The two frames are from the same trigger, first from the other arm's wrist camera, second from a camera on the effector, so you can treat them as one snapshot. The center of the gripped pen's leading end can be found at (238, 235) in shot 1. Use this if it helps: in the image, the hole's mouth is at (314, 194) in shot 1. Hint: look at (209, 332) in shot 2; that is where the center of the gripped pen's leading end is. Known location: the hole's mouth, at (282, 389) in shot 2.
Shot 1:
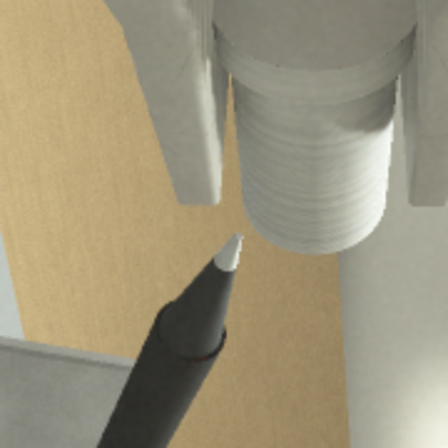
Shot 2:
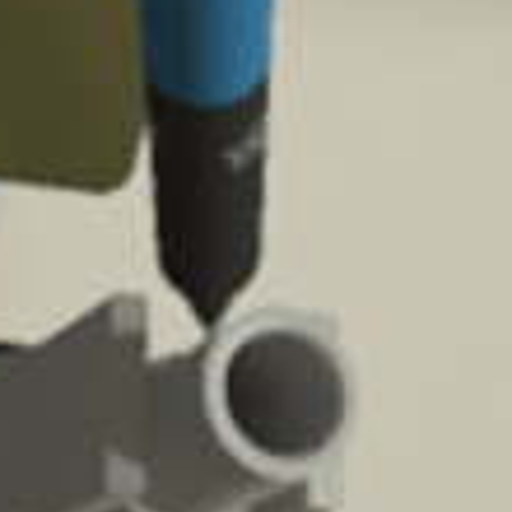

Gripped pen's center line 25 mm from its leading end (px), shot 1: (180, 349)
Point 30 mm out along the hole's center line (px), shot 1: (313, 321)
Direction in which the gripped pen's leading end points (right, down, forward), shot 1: [0.35, -0.65, -0.67]
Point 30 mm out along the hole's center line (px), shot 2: (416, 312)
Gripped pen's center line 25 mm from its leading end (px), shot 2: (208, 228)
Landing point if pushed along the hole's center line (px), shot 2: (200, 339)
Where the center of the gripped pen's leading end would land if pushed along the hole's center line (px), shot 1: (237, 223)
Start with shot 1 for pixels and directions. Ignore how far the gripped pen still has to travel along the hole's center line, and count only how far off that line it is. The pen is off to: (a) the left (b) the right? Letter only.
a
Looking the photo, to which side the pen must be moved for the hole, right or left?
Right
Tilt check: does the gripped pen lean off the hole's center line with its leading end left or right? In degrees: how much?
Right, 20.7°
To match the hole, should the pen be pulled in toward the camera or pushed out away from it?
Pushed out
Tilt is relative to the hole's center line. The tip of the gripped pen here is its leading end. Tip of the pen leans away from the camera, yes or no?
Yes
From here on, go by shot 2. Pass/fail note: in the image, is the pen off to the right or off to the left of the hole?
Off to the left
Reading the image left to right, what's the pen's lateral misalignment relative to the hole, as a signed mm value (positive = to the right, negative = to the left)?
-8 mm
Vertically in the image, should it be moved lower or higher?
Lower
